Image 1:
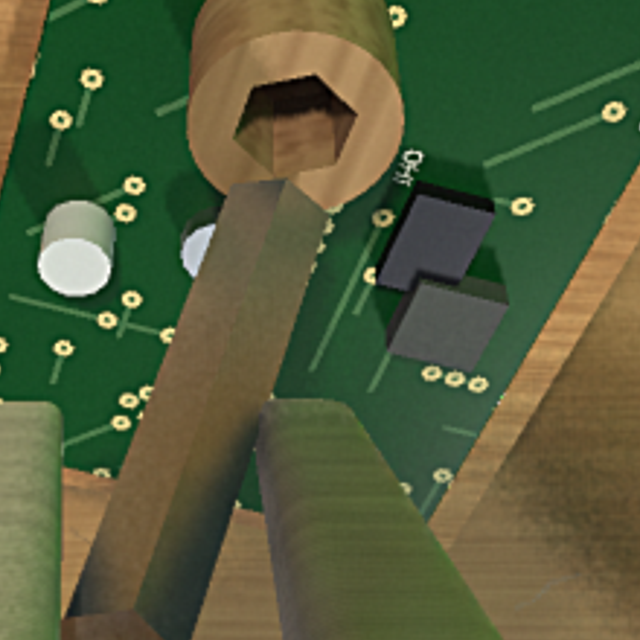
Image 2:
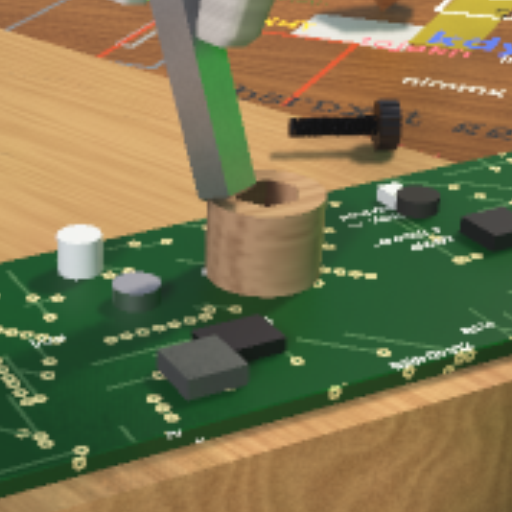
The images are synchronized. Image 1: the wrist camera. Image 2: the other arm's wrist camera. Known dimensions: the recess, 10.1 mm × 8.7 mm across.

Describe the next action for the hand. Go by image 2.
Tilt the held Allen key's rear end 14.9° to the right and 4.2° nearer to the camera, pivoting on its tip. Turn it 6.0° clockwise, as seen from its rear end. Shift the held Allen key 5.6 mm to the right and 4.4 mm further from the camera. Then guide it straight in.
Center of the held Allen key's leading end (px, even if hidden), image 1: x=276, y=215
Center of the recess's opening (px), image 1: x=294, y=126
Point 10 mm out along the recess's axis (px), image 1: x=296, y=200
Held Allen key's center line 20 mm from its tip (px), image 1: x=212, y=394
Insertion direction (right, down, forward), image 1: [0.09, -0.68, 0.73]
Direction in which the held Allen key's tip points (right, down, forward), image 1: [0.31, -0.74, 0.60]
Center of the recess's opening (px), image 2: x=266, y=192
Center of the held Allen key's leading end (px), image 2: x=227, y=189
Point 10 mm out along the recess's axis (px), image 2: x=270, y=125
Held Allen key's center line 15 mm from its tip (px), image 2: x=202, y=86
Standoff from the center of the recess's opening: 2.1 mm
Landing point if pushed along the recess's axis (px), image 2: x=226, y=204
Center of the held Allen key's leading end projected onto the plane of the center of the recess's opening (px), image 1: x=276, y=199
